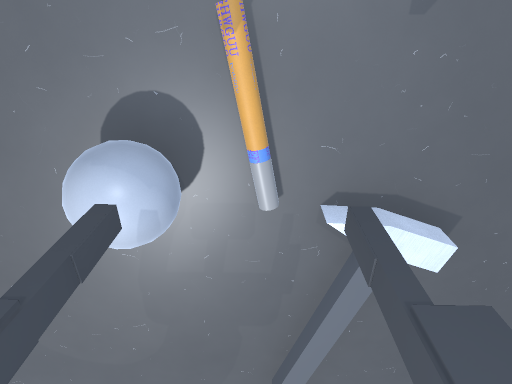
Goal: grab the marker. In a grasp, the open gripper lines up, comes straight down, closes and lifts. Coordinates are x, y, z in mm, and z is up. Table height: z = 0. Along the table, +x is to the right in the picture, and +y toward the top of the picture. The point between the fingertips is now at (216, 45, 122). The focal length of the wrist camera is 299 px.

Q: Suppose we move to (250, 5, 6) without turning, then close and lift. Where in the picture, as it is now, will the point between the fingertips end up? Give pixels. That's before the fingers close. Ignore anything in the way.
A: (291, 181)

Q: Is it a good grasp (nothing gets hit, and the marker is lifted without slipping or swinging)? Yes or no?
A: Yes

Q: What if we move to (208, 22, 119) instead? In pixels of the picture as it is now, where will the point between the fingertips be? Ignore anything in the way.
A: (216, 262)

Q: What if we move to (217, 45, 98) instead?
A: (238, 188)

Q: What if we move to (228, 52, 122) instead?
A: (264, 200)
